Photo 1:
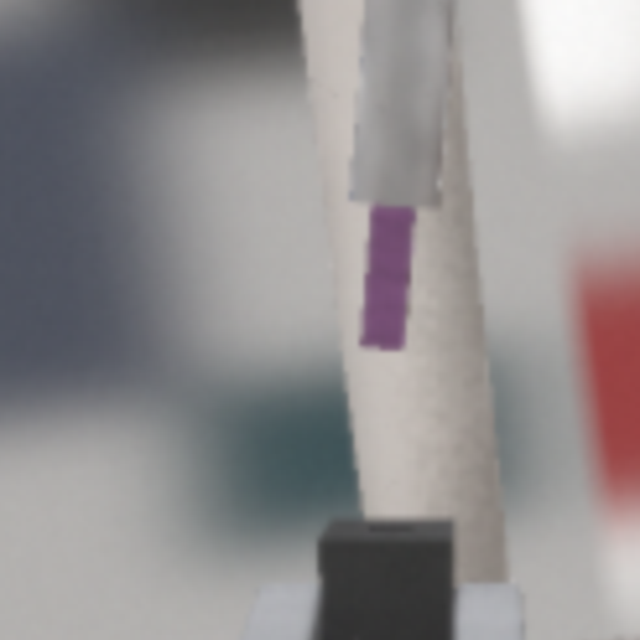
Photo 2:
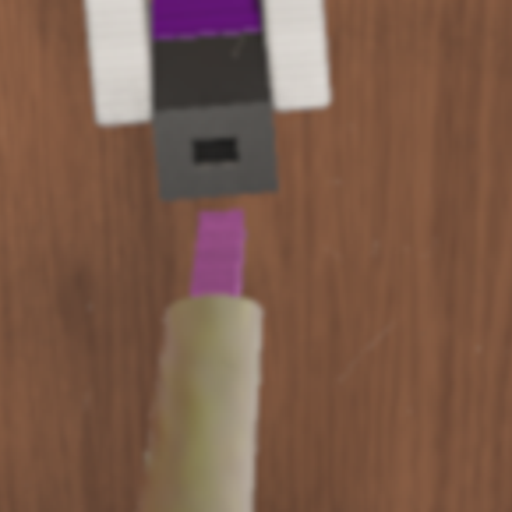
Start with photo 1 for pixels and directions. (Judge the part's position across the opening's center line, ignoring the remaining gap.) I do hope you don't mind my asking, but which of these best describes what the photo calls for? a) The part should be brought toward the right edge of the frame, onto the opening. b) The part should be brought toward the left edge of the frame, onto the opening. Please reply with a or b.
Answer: a
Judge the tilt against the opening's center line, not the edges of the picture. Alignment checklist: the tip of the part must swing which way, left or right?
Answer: right
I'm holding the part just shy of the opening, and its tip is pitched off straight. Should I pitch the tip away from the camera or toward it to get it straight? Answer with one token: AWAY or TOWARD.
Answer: TOWARD
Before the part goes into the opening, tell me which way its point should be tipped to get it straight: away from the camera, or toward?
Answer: Toward
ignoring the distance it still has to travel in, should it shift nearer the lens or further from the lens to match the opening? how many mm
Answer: further from the lens, 5 mm
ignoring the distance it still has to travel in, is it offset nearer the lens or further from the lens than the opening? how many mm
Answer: nearer the lens, 5 mm
